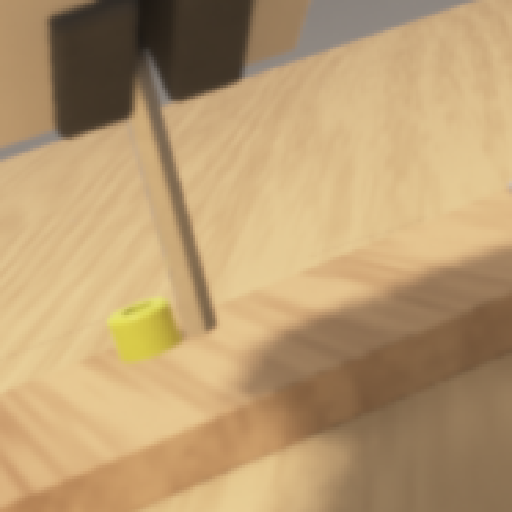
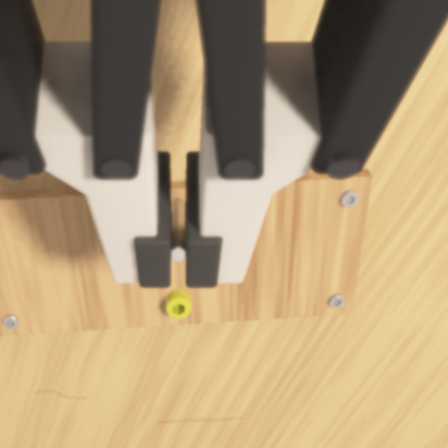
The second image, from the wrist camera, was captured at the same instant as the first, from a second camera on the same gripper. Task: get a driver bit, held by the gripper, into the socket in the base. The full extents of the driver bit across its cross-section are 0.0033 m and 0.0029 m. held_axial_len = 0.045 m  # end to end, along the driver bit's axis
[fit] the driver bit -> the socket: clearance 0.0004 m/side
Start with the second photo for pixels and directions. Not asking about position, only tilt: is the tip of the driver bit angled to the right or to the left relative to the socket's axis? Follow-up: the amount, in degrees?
1° right

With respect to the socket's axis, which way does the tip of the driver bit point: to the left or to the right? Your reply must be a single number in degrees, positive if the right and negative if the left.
+1

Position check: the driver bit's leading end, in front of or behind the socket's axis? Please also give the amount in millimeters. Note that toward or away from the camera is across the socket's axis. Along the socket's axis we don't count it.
33.5 mm in front

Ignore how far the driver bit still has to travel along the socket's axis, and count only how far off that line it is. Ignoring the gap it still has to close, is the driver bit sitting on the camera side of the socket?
Yes

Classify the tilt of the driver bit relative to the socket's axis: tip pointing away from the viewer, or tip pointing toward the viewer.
Away

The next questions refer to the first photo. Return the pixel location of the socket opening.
(136, 308)

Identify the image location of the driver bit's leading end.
(201, 329)

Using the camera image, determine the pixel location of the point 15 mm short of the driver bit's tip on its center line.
(160, 177)

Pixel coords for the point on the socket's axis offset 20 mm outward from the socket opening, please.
(75, 137)

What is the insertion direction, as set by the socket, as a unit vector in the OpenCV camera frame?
[0.34, 0.92, 0.20]

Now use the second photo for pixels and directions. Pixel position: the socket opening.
(178, 309)

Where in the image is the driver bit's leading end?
(178, 203)

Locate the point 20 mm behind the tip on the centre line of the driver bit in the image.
(178, 222)

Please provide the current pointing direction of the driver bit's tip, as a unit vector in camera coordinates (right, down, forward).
[0.00, -0.45, 0.89]

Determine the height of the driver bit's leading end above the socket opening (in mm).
2.7

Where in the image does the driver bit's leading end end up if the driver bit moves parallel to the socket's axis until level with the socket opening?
(177, 198)

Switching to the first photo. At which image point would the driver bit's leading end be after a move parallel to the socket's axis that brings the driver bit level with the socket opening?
(211, 357)

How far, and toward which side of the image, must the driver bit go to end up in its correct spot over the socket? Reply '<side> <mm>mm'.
left 5.3mm

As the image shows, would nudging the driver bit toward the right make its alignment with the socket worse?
Yes
